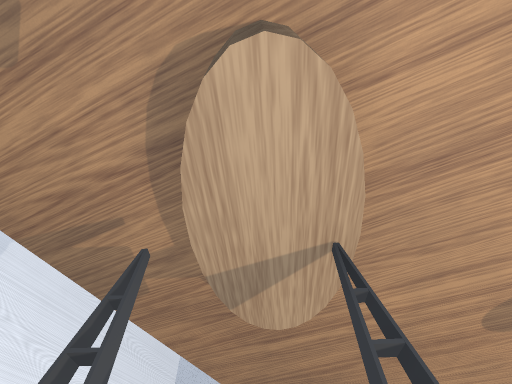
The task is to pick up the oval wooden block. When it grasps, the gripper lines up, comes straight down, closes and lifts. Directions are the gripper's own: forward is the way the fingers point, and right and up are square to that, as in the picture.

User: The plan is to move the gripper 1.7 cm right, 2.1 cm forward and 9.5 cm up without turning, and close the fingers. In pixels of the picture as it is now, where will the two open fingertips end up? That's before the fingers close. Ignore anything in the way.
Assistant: (144, 43) and (398, 33)

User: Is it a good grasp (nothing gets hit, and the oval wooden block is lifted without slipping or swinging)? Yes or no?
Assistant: No
